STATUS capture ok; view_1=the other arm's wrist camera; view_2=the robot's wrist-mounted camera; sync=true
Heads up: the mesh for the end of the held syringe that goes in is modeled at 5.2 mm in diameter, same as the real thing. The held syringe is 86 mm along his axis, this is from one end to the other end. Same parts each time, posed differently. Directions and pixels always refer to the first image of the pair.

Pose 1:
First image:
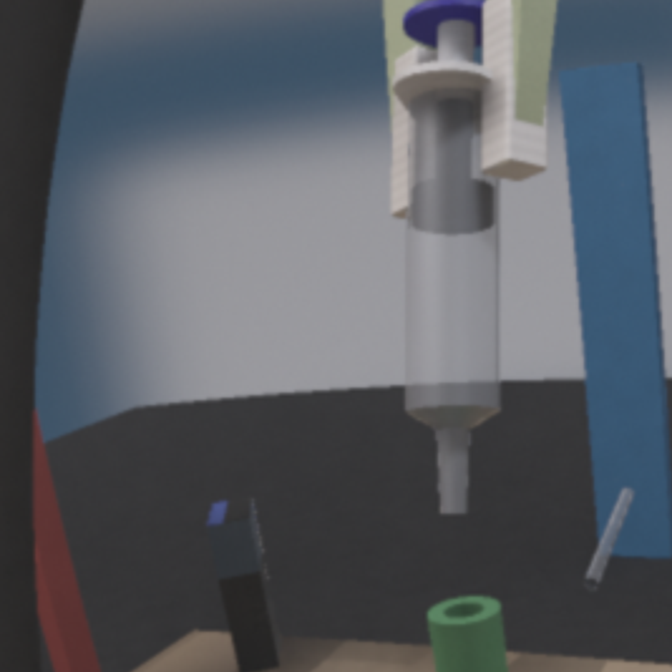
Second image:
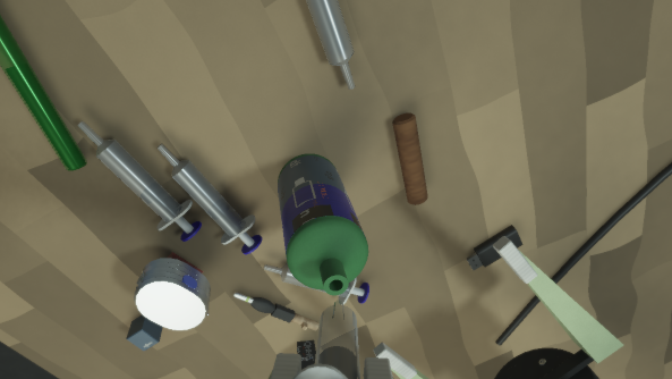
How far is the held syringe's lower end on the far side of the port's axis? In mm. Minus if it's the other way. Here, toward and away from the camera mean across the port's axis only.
+2
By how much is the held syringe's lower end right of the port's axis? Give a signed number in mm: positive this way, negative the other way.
0
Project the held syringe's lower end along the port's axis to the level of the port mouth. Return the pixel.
(465, 605)

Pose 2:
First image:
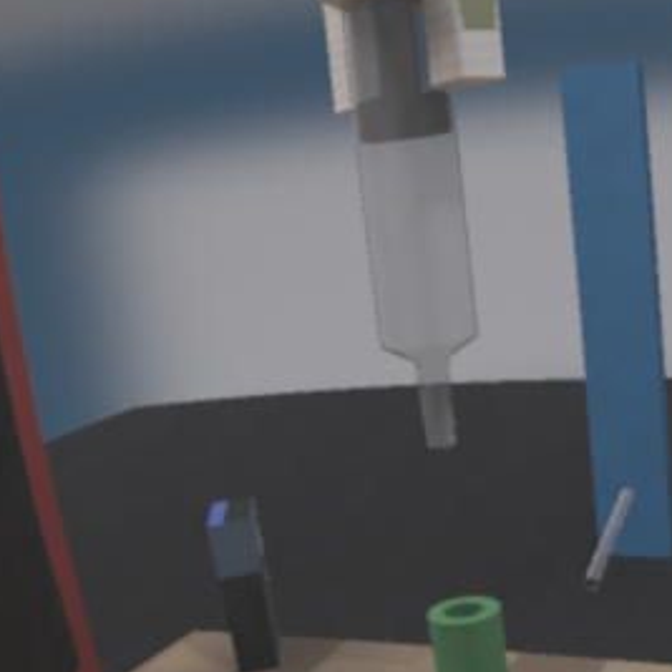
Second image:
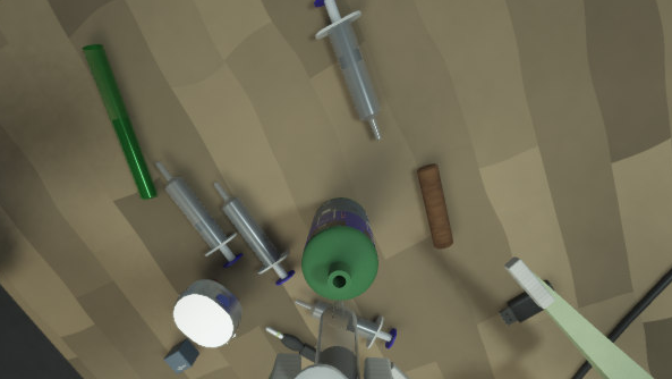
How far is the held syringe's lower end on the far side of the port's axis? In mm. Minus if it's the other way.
0
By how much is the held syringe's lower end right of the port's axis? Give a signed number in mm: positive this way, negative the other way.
0
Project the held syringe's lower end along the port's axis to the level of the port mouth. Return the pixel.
(463, 610)

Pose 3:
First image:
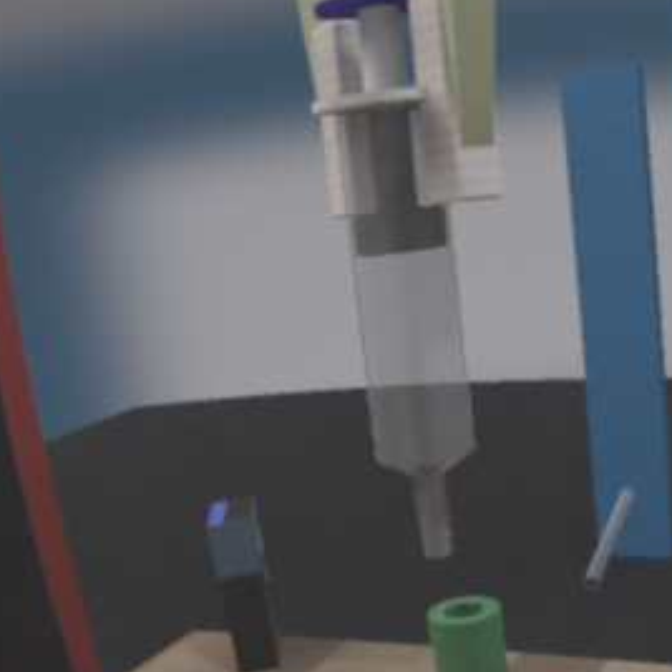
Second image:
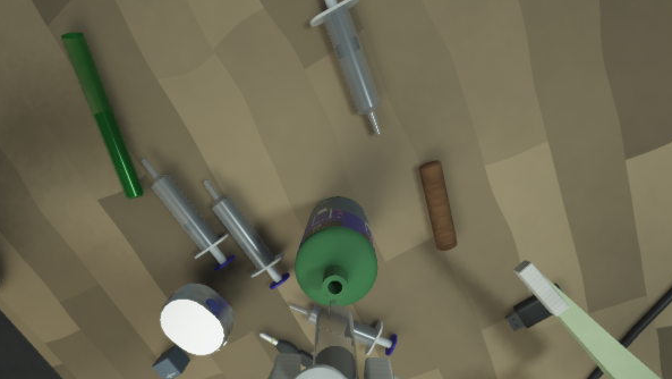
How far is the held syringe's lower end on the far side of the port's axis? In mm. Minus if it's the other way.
-2
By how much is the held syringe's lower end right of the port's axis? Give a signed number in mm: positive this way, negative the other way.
-3
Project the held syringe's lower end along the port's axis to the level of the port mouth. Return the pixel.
(447, 616)

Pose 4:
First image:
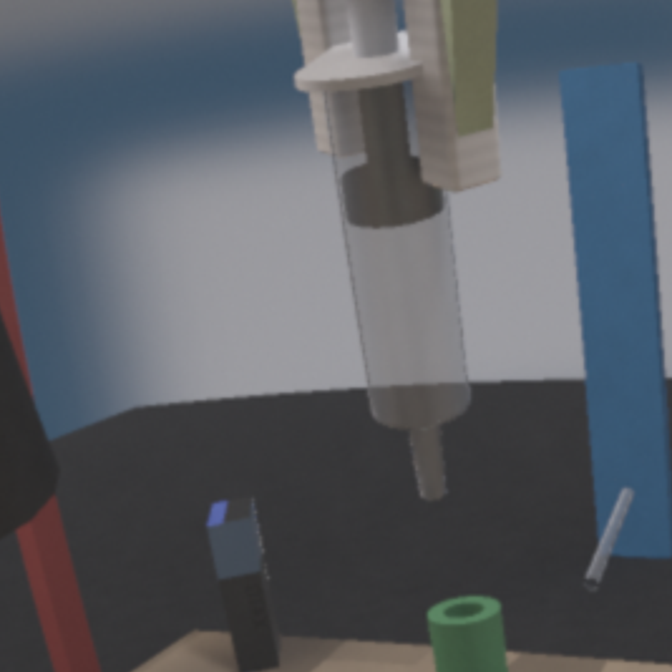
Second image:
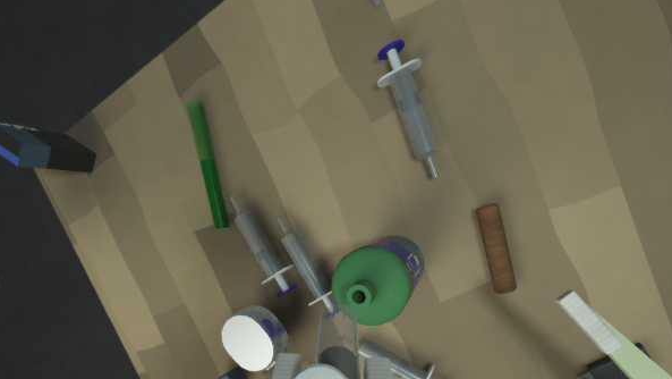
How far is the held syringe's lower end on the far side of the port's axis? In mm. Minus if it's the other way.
+4
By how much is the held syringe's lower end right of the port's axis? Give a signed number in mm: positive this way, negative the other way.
-2
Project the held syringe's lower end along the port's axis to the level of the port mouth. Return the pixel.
(448, 603)

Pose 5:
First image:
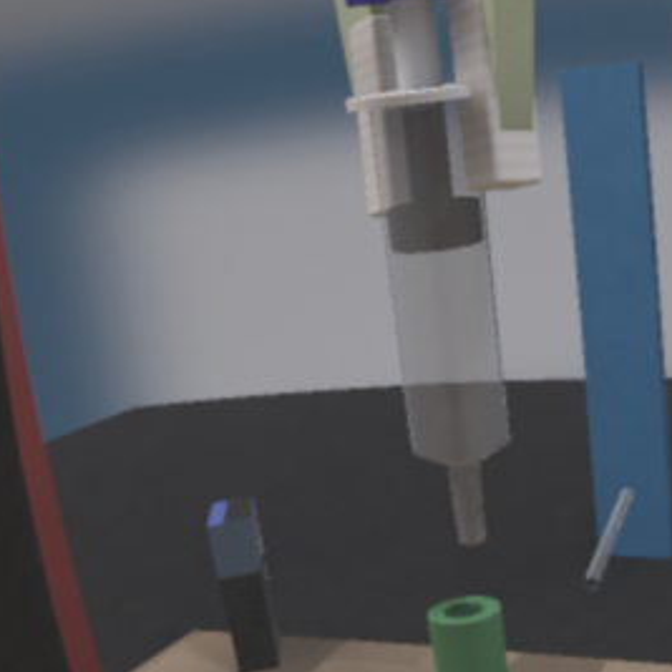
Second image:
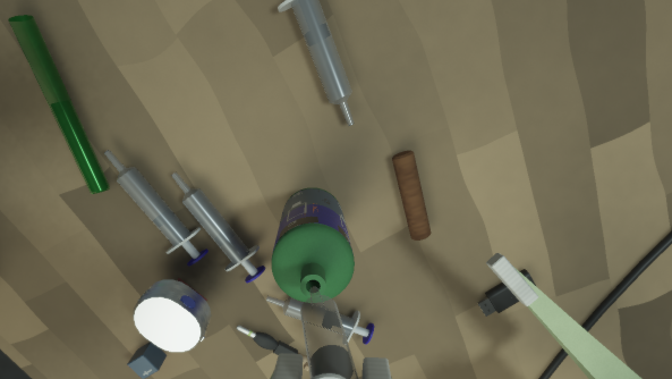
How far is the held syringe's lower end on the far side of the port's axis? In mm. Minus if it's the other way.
+1
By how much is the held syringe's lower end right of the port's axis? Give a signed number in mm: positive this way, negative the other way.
+3
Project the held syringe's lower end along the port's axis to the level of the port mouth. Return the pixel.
(481, 605)
